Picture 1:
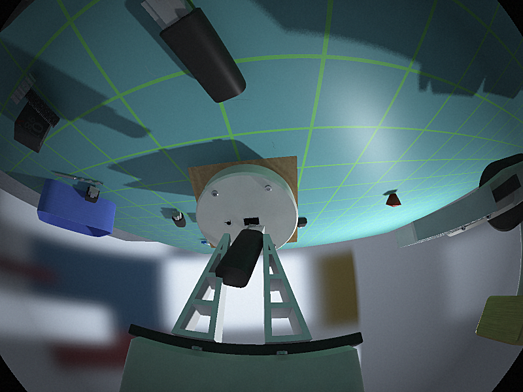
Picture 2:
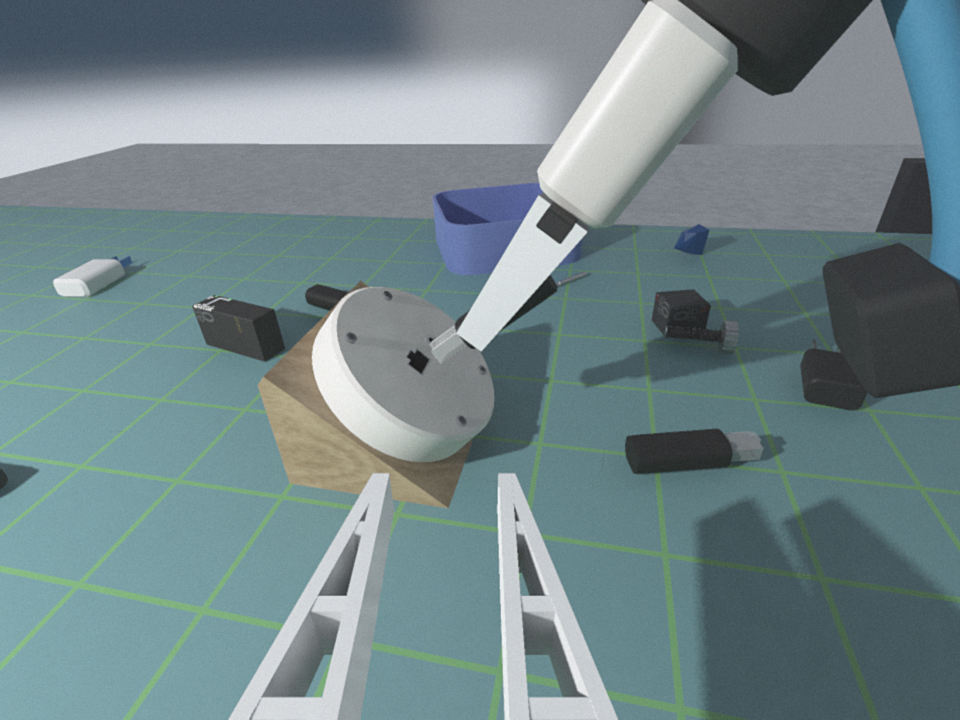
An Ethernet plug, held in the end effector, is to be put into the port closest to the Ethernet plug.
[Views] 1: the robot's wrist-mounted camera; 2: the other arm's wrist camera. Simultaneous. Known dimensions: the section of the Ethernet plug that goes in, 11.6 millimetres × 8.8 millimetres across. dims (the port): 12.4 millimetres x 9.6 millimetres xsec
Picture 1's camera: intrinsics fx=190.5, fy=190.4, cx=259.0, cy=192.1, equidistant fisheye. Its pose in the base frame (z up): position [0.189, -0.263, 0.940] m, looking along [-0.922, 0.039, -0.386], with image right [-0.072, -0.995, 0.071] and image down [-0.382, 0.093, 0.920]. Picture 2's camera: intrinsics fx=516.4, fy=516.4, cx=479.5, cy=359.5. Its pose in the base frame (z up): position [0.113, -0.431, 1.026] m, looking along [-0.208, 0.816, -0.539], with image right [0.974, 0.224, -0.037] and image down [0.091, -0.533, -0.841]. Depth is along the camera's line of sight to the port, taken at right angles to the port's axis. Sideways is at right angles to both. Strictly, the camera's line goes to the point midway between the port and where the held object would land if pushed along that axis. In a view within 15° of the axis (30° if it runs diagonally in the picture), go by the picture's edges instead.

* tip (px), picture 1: (257, 228)
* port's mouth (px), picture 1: (251, 221)
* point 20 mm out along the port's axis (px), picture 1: (250, 237)
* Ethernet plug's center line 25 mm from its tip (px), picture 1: (248, 245)
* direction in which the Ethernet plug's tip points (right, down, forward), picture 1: [0.22, -0.26, 0.94]
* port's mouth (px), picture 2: (419, 361)
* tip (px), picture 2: (438, 353)
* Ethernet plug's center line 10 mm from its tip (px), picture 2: (456, 340)
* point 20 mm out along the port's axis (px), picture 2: (444, 334)
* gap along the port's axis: 13.8 mm
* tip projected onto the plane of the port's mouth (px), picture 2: (421, 372)
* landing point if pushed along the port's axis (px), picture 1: (257, 217)
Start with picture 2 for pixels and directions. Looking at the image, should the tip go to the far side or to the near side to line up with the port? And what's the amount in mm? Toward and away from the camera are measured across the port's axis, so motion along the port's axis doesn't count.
4.6 mm to the far side
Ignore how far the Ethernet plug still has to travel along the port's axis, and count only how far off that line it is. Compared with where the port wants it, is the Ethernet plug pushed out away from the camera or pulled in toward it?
Pulled in
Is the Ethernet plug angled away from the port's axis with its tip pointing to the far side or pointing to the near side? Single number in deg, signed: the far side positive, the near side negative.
-14
